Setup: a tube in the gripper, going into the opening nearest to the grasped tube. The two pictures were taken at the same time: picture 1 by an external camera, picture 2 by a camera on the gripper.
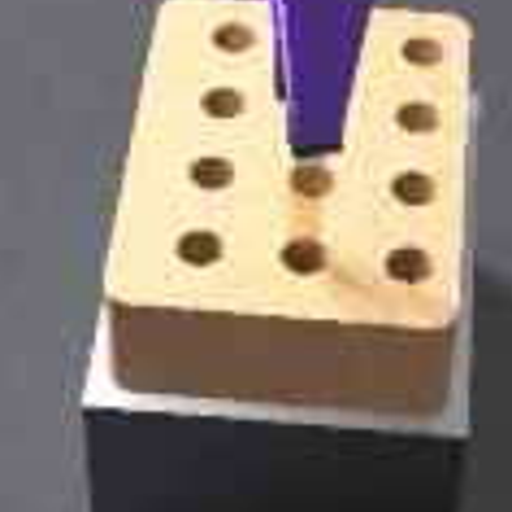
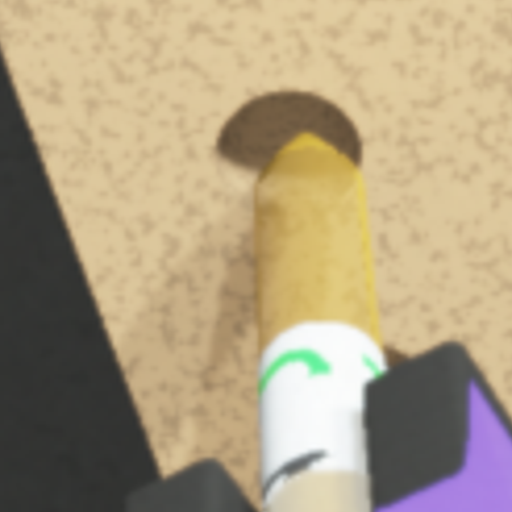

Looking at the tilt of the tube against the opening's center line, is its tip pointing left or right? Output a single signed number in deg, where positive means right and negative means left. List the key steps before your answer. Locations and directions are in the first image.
Tip at x=302, y=250
30 mm back along its center line: x=305, y=161
If it were straight, that would be at x=305, y=161
The difference has a component of 0.0 px right
At about 4.33 px/mm, that's 0.0 / 4.33 = 0.0 mm
Its rear end leans asin(0.0 / 30) = 0° that way
=> 0

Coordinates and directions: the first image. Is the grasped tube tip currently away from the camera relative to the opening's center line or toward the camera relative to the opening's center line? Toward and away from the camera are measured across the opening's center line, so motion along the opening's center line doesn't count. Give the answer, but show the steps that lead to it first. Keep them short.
The first image: tip at x=302, y=250, opening at x=304, y=256
The second image: tip at x=305, y=145, opening at x=288, y=155
Let g be the gap along the axis, d the offset away from the first image's camera, and s the offset to the right in the first image
s ≈ -0.5 mm
In the first image it looks 1.3 mm out along the axis: 0.67 g + 0.74 d = 1.3
In the second image it looks 1.4 mm across the axis (right is positive): 0.96 d + 0.27 s = 1.4
Solving: g = 0.2 mm, d = 1.6 mm
=> away

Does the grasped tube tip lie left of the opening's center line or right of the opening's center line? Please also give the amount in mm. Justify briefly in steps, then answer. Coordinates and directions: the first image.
Tip at x=302, y=250, opening at x=304, y=256
Gap along the axis ≈ 0.2 mm
Pushed straight in, it lands at x=302, y=250
Its miss has a component of 2.0 px left
Scale that way ≈ 4.16 px/mm
Offset = 2.0 / 4.16 = 0.5 mm
=> left, 0.5 mm

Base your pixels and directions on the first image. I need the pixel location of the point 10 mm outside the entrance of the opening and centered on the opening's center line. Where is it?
x=305, y=227

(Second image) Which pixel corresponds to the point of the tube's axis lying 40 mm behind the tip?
x=325, y=441

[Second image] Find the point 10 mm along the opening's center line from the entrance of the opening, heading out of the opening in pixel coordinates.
x=291, y=220

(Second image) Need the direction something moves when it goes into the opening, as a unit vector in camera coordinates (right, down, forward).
[0.00, -0.58, 0.81]

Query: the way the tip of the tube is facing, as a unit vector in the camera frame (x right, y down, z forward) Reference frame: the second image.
[0.00, -0.58, 0.81]

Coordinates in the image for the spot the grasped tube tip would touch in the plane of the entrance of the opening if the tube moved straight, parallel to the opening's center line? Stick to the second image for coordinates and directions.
x=305, y=144

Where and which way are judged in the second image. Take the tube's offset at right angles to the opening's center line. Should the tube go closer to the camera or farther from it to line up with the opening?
Farther

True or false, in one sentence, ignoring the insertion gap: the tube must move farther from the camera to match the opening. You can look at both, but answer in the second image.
True, it must move farther from the camera.
